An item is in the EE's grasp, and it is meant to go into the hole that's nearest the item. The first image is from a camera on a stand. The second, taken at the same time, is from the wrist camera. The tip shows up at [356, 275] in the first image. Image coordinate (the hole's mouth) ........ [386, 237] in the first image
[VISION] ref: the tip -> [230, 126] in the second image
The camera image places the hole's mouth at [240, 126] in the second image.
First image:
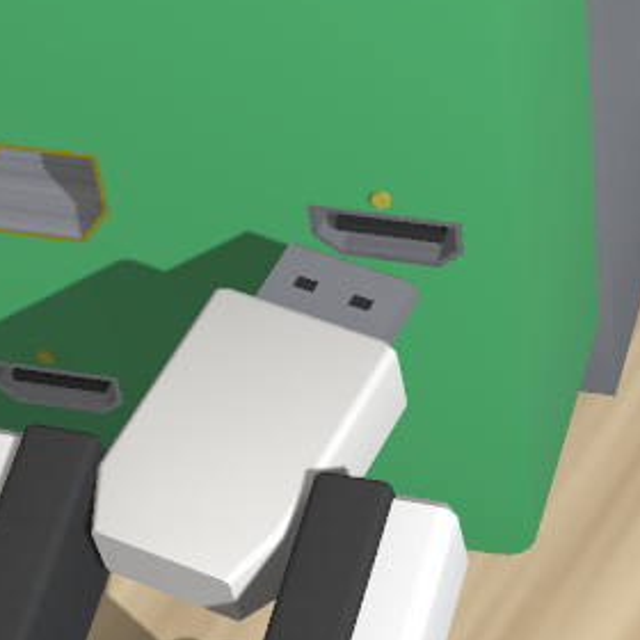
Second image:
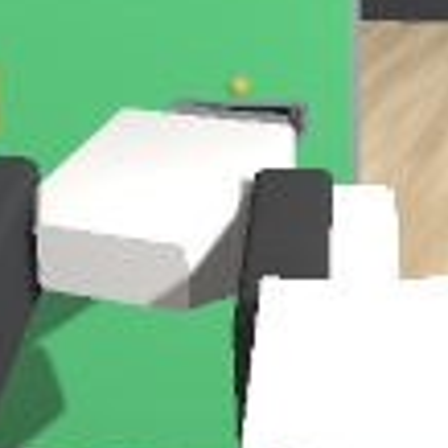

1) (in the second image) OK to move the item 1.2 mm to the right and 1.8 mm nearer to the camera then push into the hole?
No. That move goes the wrong way. Swing the item's tail end 11 deg to the right and 10 deg nearer to the camera, pivoting on its tip. Move the item 1.2 mm to the right and 1.8 mm further from the camera. Then push it straight in.
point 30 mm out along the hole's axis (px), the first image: [303, 457]
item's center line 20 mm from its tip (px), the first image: [259, 429]
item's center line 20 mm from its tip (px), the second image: [174, 193]
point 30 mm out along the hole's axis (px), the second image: [223, 201]
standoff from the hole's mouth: 7.7 mm
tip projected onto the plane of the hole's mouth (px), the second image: [234, 110]
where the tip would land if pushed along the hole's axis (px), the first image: [377, 222]
